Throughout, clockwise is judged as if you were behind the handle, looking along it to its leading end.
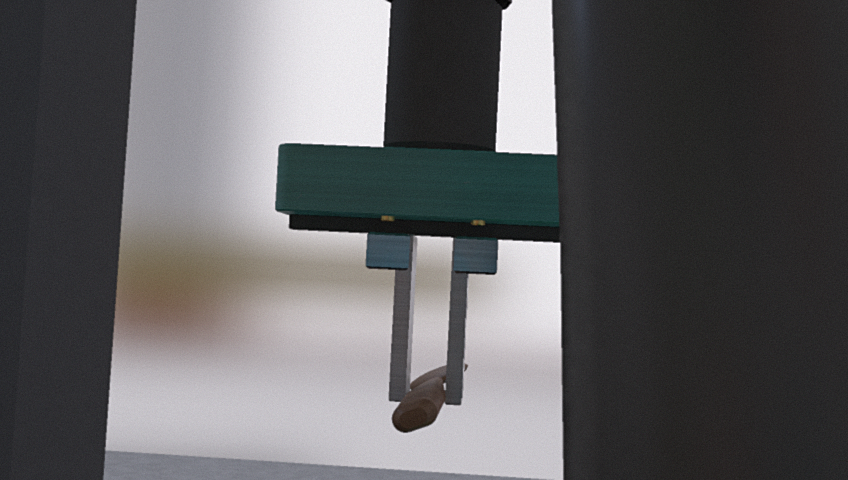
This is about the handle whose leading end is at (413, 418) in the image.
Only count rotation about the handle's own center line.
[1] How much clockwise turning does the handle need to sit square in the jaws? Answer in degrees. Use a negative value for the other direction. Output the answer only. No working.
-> -23
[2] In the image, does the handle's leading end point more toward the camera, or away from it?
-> toward
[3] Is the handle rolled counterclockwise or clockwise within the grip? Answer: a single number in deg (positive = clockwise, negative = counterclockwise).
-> 23
